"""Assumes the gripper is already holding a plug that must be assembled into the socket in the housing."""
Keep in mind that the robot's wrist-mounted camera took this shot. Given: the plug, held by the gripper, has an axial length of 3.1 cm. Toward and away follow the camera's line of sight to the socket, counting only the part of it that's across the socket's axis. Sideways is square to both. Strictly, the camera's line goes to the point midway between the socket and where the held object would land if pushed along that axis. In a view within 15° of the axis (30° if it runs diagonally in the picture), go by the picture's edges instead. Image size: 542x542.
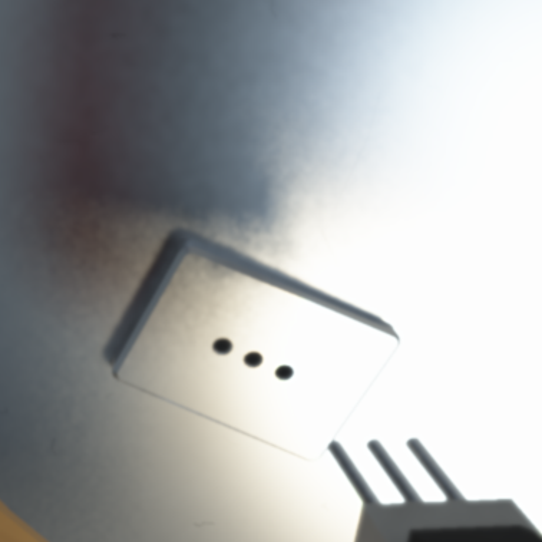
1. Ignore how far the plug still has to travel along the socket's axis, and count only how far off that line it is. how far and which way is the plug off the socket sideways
4.7 mm right

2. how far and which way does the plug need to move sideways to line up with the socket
4.7 mm left

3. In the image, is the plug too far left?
No

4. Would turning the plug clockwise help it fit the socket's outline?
Yes.

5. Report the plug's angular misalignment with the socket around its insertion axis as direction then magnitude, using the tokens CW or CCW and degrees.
CCW 24

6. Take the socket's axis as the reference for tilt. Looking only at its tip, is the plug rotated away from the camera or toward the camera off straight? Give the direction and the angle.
Toward the camera, 8°

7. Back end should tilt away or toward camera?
toward

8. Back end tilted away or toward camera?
away

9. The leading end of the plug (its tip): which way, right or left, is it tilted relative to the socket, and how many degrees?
Left, 5°

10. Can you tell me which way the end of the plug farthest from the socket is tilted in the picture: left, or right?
Right
